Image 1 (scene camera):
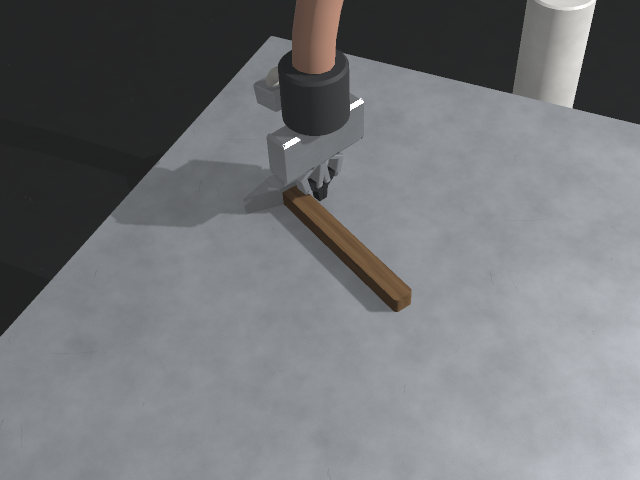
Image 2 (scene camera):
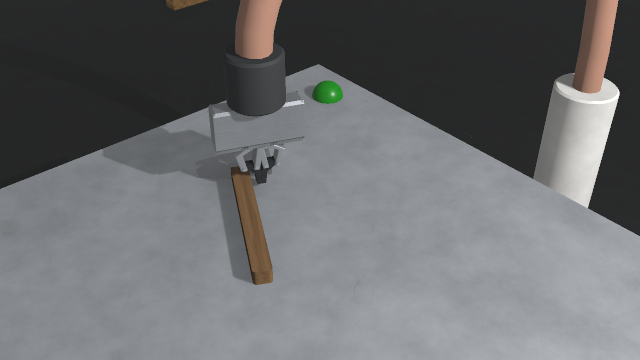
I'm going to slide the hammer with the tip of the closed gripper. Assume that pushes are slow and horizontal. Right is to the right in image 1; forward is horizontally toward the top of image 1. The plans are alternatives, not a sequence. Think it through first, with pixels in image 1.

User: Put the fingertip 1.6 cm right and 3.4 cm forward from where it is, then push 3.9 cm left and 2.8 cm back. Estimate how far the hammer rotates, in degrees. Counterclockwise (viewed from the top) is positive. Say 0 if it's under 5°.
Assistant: Center of mass: (293, 191)
Path: (334, 174) to (298, 193)
Looking along the push, its line passes 0.2 cm left of the center of mass.
That leaves almost no lever to turn it.
Answer: 0

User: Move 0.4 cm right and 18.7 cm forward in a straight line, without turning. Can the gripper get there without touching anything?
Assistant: Path of the gripper's tip: (320, 196) to (323, 90)
Height above the table: 0.7 cm to 0.7 cm
After 2.1 cm, a finger hits the hammer at (320, 179).
Answer: No
